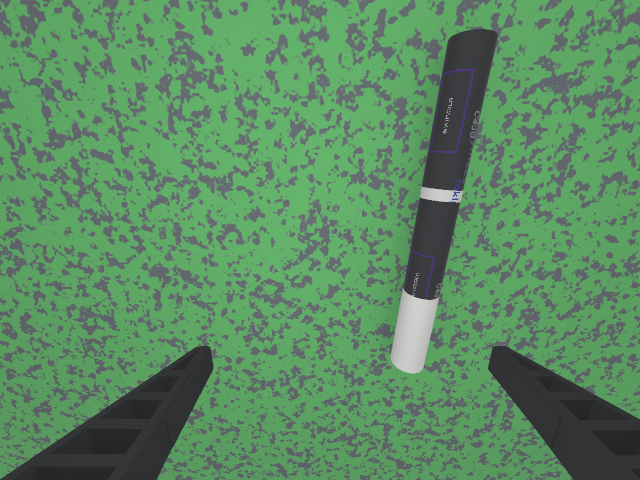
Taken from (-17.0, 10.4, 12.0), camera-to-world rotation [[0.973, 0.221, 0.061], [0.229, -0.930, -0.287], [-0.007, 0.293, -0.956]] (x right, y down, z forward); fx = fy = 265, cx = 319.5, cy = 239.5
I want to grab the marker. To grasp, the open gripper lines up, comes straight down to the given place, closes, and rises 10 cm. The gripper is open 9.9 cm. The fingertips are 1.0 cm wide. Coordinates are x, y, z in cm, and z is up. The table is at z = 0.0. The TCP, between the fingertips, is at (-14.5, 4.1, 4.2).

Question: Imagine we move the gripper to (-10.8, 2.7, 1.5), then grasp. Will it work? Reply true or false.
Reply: false

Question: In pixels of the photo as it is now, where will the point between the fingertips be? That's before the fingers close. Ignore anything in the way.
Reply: (411, 354)

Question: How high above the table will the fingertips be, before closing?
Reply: 1.5 cm

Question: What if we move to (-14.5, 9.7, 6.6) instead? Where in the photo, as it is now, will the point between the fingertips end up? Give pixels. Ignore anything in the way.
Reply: (432, 226)

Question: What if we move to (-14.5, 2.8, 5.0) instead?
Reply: (343, 406)

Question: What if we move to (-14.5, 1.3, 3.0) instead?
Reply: (330, 391)

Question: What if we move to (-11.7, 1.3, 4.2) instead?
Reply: (399, 427)

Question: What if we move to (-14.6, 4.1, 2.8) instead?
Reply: (342, 332)

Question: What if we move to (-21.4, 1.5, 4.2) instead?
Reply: (151, 378)
